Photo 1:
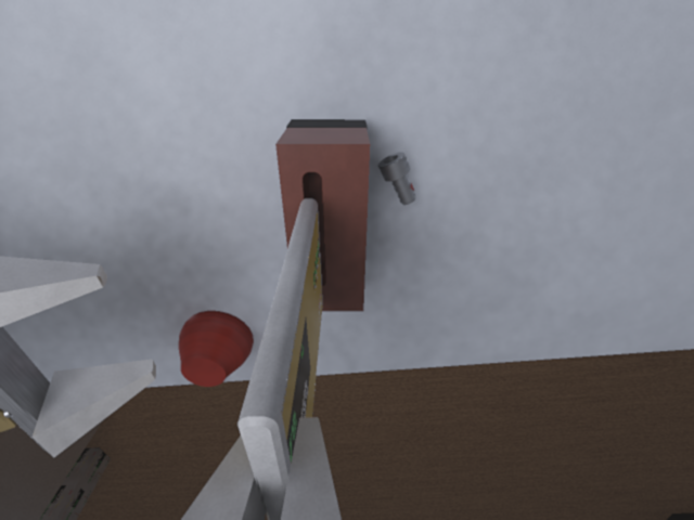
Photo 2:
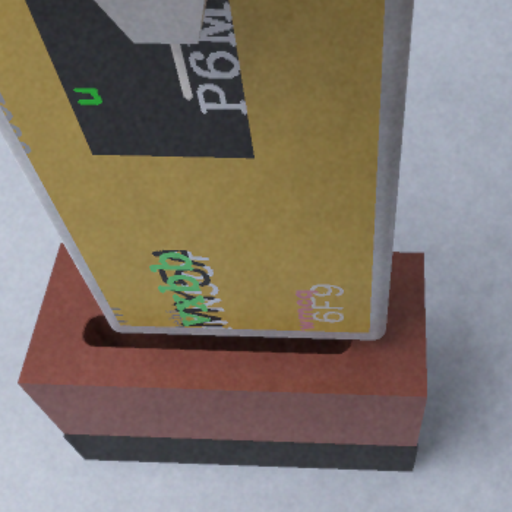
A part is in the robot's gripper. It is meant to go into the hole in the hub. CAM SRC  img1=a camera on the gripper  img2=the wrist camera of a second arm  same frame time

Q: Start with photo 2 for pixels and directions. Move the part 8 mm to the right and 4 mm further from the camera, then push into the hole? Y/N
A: No. That move goes the wrong way. Shift the part 8 mm to the left and 4 mm further from the camera. Then guide it straight in.
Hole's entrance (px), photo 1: (315, 235)
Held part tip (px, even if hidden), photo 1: (312, 257)
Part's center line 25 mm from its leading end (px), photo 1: (308, 285)
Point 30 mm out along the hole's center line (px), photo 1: (310, 266)
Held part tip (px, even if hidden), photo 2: (248, 324)
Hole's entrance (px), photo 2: (217, 333)
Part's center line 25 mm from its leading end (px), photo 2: (235, 270)
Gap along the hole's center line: 8 mm
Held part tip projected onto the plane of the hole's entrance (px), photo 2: (251, 338)
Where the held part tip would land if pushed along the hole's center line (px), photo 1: (314, 250)
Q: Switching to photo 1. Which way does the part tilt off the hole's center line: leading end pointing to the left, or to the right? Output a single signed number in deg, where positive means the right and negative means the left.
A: 0
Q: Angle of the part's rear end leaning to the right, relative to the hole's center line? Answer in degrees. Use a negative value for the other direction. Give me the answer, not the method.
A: 0
